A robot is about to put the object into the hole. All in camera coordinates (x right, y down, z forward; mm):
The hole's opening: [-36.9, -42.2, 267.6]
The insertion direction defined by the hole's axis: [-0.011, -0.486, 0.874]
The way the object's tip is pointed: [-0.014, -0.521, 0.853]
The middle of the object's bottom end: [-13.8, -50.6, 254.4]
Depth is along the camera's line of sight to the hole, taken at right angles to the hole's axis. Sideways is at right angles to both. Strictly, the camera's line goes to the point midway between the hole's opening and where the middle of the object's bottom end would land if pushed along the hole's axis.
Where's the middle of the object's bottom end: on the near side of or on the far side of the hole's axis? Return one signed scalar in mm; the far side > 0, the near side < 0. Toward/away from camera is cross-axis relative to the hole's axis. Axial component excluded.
-19.1

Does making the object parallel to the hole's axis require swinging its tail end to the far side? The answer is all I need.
no

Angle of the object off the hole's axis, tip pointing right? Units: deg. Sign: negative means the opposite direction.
-1

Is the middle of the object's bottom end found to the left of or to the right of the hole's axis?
right
